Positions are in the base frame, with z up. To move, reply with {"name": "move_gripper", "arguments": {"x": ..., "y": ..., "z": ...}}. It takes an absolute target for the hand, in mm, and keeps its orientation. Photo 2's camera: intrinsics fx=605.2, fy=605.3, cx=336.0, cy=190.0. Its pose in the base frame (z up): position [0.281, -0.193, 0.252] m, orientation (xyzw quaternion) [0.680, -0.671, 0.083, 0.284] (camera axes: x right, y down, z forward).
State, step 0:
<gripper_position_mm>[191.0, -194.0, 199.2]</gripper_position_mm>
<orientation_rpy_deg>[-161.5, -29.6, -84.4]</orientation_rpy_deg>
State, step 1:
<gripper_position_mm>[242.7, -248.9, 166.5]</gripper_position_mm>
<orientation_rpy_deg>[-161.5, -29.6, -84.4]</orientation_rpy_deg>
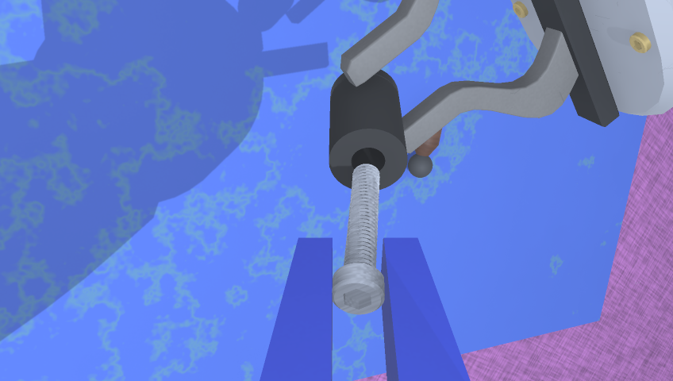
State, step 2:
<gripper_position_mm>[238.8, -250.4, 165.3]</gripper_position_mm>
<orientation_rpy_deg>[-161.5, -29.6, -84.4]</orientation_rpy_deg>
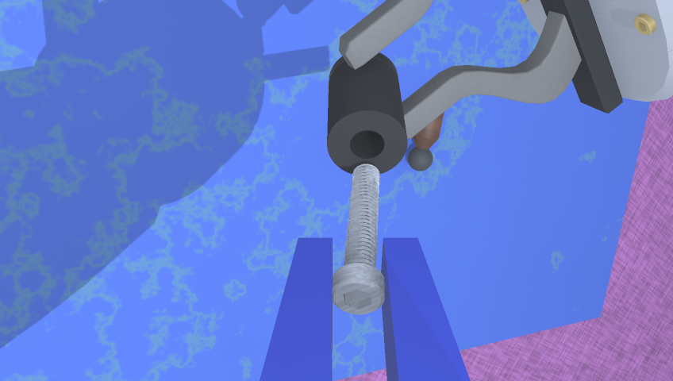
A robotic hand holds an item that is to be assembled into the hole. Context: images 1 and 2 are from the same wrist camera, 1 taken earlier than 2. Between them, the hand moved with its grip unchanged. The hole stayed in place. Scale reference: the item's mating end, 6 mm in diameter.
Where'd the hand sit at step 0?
[191.0, -194.0, 199.2]
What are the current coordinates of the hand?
[238.8, -250.4, 165.3]
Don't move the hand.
{"name": "move_gripper", "arguments": {"x": 238.8, "y": -250.4, "z": 165.3}}
